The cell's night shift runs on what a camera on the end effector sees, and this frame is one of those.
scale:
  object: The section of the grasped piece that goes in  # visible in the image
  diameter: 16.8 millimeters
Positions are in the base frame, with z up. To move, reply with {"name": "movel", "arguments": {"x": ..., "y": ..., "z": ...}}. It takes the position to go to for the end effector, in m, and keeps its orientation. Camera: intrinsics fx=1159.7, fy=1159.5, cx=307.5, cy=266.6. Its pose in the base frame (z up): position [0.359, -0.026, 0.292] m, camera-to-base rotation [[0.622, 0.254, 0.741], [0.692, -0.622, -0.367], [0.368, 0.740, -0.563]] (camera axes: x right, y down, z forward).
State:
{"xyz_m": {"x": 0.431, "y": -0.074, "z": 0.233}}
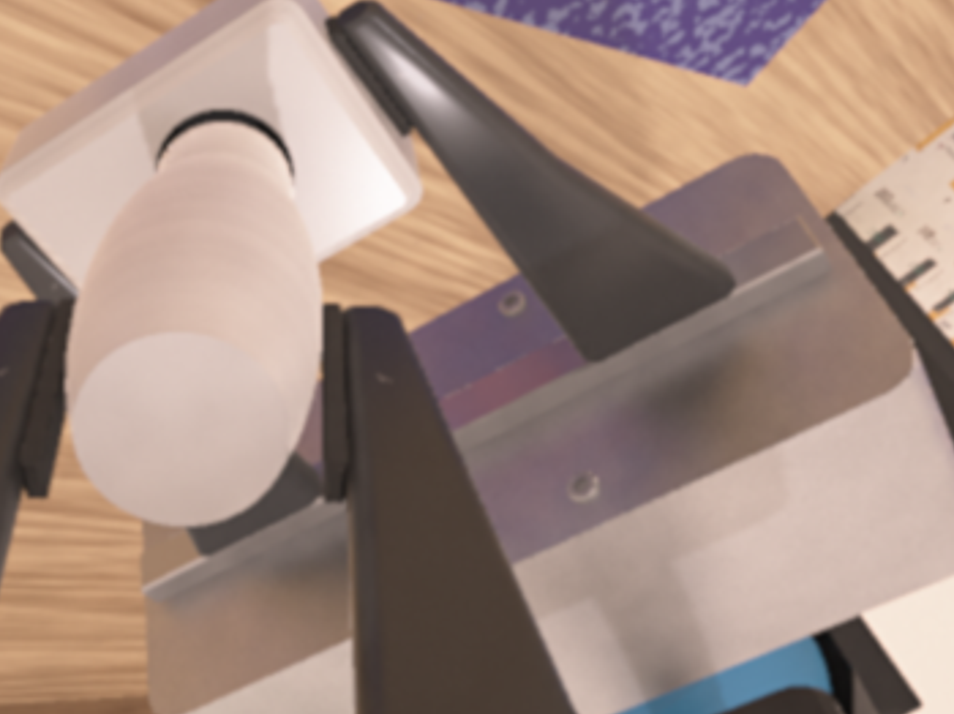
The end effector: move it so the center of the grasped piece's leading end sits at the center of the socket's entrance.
{"name": "movel", "arguments": {"x": 0.433, "y": -0.074, "z": 0.229}}
